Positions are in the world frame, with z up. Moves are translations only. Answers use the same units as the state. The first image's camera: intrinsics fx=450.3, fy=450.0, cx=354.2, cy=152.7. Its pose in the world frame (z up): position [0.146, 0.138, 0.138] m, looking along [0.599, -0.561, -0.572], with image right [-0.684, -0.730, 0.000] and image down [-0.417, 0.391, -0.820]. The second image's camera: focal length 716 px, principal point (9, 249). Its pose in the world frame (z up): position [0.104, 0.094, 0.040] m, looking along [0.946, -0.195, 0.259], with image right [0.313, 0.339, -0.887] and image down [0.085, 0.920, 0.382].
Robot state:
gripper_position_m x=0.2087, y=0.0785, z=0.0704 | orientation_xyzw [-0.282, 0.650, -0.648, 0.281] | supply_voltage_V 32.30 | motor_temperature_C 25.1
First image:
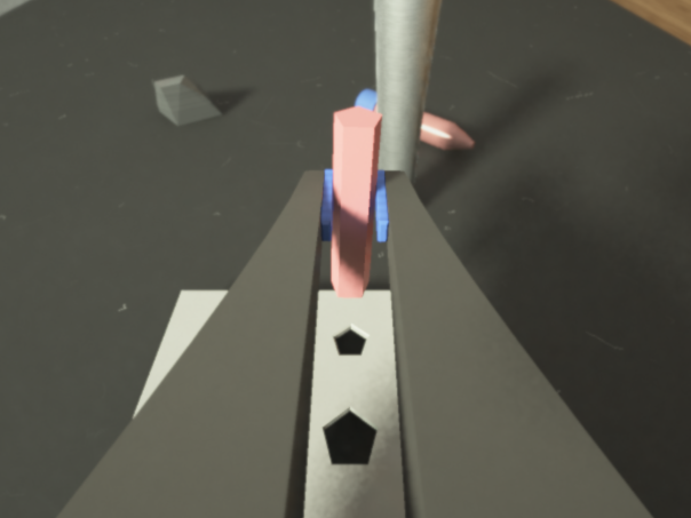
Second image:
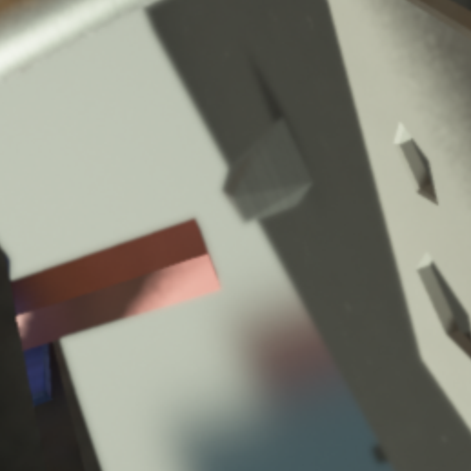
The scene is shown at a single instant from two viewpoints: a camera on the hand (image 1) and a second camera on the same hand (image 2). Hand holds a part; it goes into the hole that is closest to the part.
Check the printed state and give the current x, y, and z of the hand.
x=0.2087, y=0.0785, z=0.0704

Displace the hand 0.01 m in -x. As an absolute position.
x=0.1987, y=0.0785, z=0.0704
